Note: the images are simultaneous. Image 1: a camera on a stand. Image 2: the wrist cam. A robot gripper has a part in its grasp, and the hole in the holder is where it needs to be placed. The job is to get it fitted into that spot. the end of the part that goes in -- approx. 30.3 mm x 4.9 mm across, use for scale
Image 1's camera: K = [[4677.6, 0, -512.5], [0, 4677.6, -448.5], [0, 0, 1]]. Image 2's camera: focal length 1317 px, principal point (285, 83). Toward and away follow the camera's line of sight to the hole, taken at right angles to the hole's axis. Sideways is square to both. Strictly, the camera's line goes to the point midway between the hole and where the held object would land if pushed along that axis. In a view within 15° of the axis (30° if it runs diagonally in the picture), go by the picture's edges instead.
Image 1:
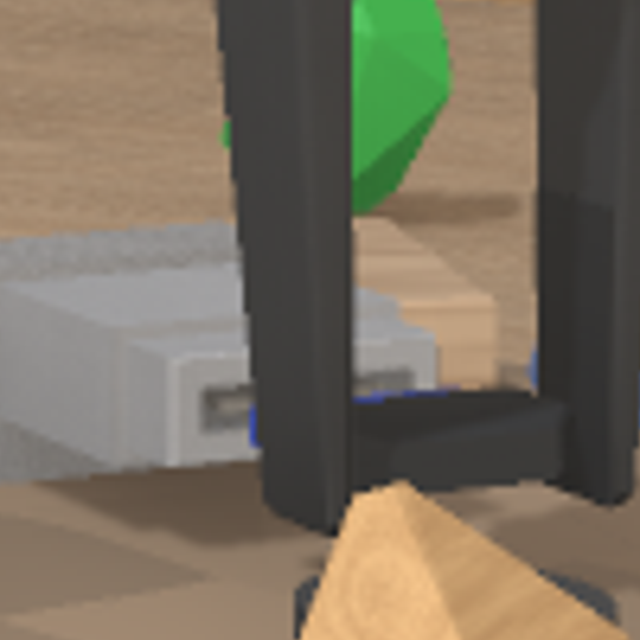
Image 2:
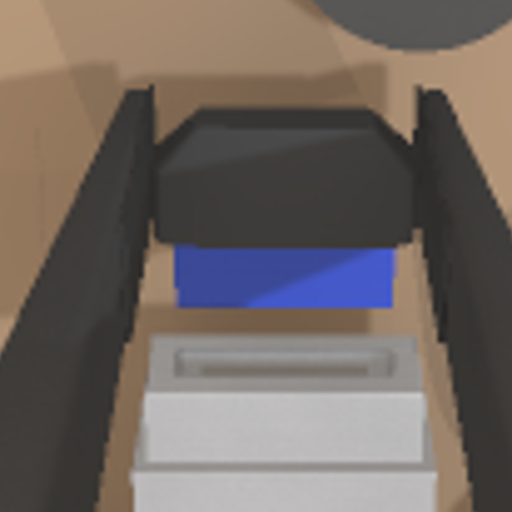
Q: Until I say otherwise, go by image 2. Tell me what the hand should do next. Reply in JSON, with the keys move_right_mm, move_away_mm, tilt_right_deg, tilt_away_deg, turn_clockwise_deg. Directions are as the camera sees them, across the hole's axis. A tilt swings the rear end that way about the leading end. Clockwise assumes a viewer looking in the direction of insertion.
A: {"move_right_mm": 0.0, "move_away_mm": 0.2, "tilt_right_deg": 0, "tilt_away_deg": 0, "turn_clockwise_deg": 0}
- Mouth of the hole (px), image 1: (307, 400)
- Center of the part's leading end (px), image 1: (353, 415)
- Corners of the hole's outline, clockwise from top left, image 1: (201, 388), (410, 368), (410, 411), (201, 432)
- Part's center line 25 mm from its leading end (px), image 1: (461, 456)
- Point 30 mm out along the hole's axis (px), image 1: (433, 447)
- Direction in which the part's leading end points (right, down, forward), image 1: [-0.35, -0.03, 0.94]
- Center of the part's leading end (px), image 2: (284, 298)
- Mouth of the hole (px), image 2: (284, 363)
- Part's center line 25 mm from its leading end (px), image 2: (285, 141)
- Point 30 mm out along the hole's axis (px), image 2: (284, 183)
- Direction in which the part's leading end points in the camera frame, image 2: [-0.01, 0.91, 0.42]
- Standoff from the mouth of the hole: 11.4 mm
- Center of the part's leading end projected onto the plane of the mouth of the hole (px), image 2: (284, 364)
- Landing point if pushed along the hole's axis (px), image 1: (307, 398)
